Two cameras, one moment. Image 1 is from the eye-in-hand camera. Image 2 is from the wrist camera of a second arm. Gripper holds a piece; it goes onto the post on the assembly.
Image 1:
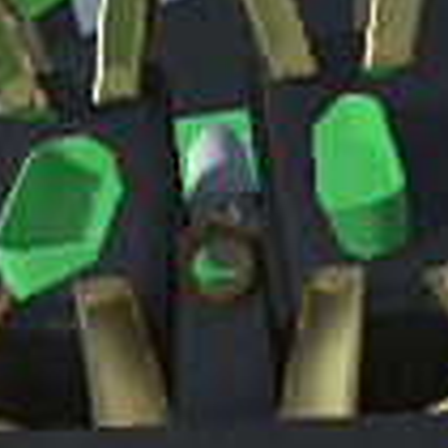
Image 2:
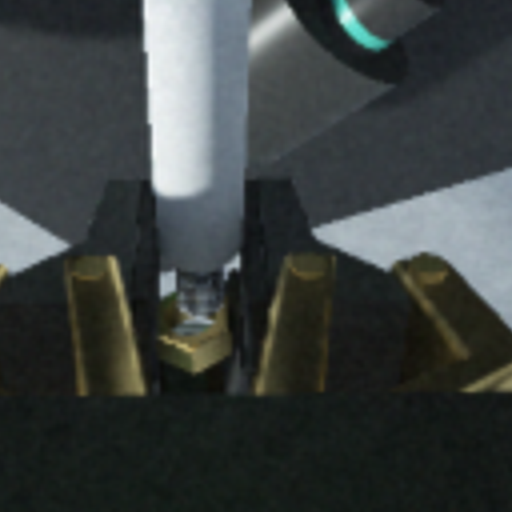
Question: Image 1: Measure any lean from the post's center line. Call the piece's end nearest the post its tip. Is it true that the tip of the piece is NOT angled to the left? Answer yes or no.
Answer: no
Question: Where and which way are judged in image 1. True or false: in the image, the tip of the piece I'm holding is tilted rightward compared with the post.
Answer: False
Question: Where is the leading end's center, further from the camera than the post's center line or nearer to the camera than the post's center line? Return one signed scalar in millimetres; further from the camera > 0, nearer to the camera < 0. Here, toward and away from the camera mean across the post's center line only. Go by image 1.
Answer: -0.2
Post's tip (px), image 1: (227, 248)
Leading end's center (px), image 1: (216, 254)
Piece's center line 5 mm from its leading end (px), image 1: (221, 265)
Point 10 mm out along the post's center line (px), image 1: (229, 269)
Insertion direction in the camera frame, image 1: [-0.04, -0.24, 0.97]
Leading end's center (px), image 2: (190, 314)
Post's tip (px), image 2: (200, 300)
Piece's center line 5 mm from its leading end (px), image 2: (194, 331)
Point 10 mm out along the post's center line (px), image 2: (200, 337)
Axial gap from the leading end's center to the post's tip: 3.3 mm
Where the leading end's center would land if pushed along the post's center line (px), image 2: (190, 301)
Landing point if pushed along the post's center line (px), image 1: (215, 248)
